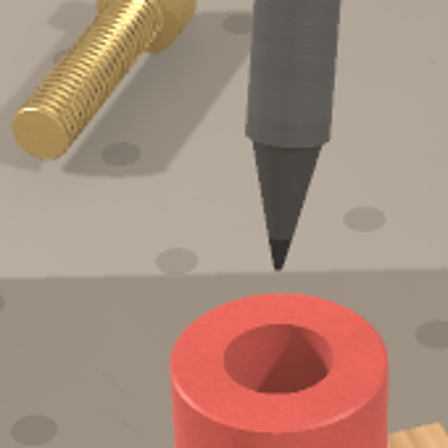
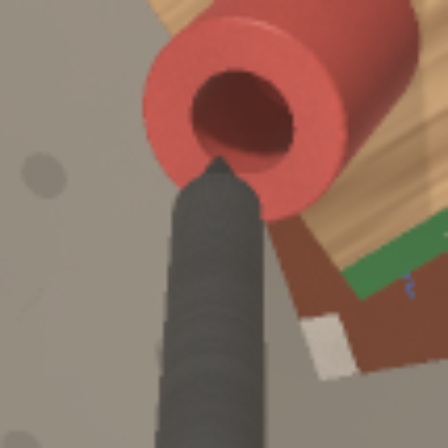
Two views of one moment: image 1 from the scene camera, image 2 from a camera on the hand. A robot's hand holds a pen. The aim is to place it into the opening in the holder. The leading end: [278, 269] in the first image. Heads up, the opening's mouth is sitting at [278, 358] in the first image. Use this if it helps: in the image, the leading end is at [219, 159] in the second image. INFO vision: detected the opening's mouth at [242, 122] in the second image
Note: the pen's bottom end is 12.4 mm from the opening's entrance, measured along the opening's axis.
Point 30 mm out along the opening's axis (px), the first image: [272, 154]
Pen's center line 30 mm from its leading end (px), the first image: [295, 21]
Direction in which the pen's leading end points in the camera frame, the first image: [-0.06, 0.94, 0.33]
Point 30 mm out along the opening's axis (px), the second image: [150, 219]
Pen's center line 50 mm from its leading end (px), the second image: [213, 351]
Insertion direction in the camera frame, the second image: [0.33, -0.31, 0.89]
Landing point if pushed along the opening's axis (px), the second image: [254, 121]
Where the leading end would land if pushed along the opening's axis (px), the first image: [280, 350]

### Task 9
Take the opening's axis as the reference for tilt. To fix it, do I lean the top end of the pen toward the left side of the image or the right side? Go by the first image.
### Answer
Left side

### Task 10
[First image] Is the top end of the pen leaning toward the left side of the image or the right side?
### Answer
Right side

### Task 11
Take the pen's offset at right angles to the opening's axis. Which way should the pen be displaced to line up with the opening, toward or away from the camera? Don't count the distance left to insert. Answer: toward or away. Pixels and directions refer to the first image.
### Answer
toward

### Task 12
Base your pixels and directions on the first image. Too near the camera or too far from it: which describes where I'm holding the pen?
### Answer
Too far from it.

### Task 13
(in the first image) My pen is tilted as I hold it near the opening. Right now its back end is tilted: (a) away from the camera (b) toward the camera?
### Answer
a

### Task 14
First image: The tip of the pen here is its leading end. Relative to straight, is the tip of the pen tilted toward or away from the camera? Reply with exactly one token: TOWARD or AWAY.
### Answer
TOWARD
